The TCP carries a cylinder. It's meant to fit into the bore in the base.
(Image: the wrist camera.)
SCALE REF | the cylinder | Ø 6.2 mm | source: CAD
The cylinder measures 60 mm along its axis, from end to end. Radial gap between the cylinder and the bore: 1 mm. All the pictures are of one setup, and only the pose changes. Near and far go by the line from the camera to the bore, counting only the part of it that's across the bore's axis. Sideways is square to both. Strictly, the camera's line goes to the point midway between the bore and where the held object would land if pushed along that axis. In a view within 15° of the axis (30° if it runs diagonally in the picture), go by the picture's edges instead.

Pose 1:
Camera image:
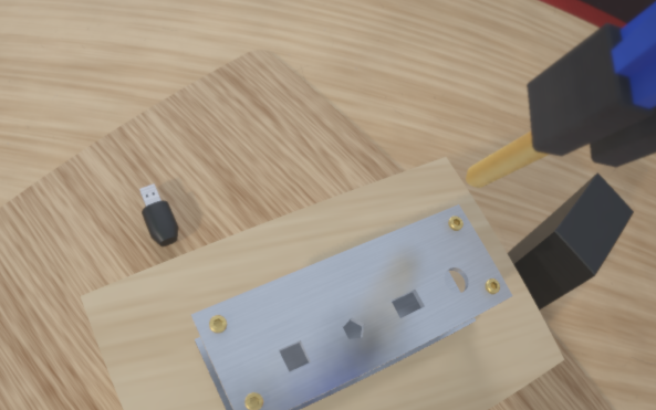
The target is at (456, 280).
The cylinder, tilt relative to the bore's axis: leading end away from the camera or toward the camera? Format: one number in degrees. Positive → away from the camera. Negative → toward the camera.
+14.0
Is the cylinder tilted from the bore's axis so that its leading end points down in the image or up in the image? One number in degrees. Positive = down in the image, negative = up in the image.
-11.9
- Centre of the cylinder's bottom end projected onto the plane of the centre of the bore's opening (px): (437, 221)

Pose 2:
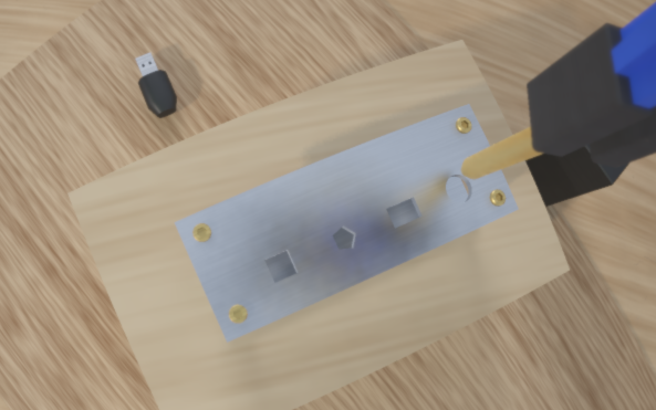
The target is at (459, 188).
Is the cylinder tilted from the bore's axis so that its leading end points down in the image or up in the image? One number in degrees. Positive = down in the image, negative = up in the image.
-3.2
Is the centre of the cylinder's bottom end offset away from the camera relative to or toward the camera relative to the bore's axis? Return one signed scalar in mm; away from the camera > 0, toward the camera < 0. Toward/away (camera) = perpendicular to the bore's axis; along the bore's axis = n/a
+1.9
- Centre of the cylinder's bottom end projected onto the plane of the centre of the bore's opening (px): (458, 175)

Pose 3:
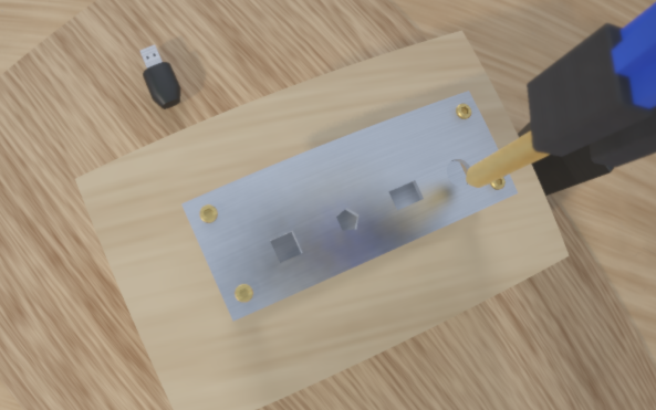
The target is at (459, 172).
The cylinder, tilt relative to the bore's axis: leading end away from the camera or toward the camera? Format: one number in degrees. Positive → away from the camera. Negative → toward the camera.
0.0
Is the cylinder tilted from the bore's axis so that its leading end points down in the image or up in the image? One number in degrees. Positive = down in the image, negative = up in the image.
0.0
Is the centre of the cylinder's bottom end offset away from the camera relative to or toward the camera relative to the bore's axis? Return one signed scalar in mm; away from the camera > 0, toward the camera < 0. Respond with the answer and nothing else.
-2.0
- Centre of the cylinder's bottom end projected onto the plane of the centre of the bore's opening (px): (459, 185)

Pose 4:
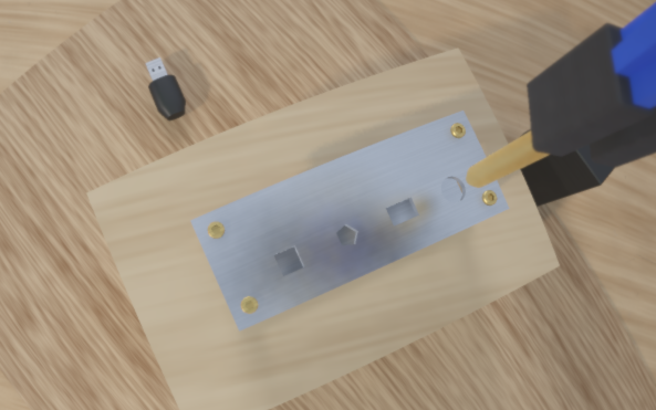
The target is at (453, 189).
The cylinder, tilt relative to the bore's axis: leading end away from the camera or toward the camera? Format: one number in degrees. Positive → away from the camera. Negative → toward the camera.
0.0
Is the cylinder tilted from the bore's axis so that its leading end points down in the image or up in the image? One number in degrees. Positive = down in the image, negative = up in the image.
0.0
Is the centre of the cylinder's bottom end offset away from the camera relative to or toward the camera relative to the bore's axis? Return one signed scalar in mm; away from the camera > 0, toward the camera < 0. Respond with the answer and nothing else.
-2.0
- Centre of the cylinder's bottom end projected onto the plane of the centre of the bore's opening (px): (448, 192)

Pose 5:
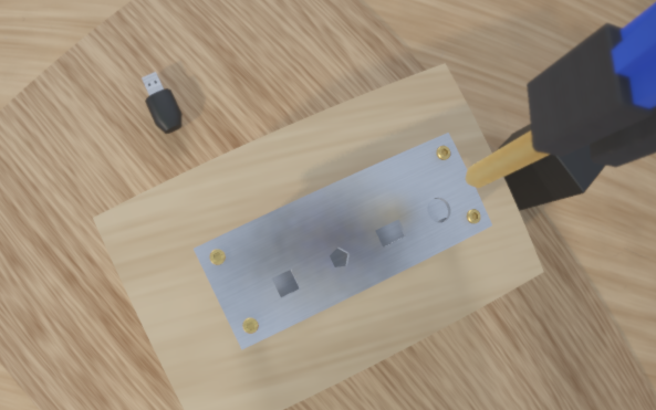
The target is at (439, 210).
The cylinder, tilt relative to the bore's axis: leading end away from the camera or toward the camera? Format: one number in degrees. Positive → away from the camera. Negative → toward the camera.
-0.8
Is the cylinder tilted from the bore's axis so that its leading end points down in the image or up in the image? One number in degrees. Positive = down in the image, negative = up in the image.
+1.6
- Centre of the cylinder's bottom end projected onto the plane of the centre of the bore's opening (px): (434, 196)

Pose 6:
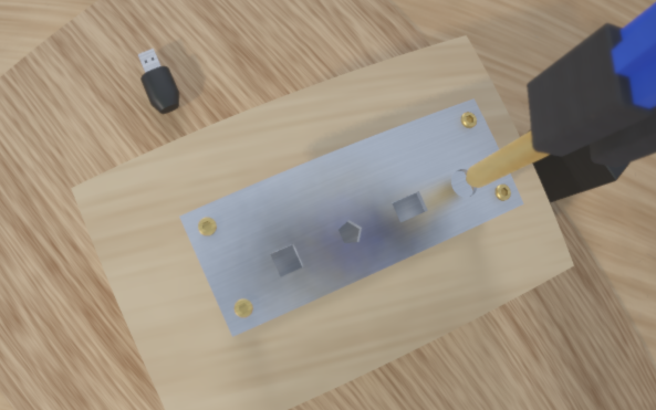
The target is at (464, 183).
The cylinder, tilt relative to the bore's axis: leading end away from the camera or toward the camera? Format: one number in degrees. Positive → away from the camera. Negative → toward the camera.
0.0
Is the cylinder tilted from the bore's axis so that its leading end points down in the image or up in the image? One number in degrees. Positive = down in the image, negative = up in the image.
0.0
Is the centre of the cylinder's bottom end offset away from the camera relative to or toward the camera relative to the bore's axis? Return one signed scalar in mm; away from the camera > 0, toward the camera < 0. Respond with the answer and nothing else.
0.0
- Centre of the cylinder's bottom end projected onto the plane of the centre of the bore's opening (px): (464, 183)

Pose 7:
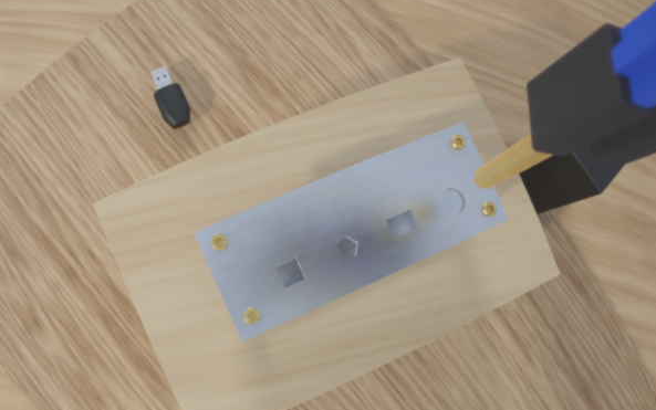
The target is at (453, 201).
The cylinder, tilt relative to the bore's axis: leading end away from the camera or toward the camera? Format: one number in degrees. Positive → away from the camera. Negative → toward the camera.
+1.5
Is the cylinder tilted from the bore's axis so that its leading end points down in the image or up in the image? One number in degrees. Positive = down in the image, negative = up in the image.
+1.0
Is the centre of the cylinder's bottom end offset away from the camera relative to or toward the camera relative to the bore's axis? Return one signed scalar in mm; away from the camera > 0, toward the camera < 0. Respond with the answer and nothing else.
+0.9
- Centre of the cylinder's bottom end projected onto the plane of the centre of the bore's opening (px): (453, 195)

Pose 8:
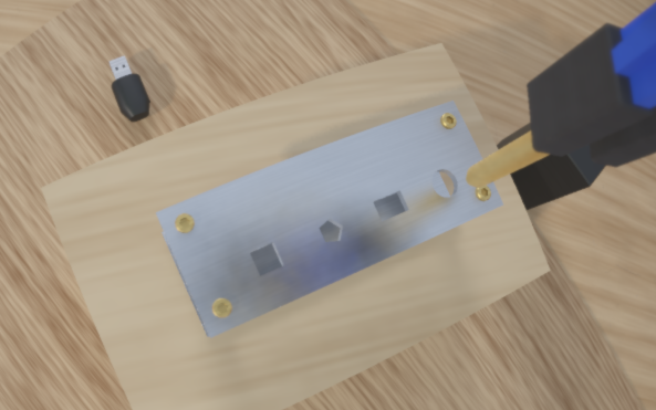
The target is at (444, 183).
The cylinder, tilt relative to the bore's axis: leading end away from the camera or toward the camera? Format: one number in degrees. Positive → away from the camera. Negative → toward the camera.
+5.3
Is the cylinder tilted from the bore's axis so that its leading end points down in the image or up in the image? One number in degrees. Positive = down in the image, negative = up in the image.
-0.2
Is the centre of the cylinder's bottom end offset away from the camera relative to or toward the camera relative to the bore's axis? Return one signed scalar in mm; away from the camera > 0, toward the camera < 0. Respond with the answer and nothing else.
+4.4
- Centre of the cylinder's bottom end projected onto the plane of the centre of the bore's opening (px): (460, 185)
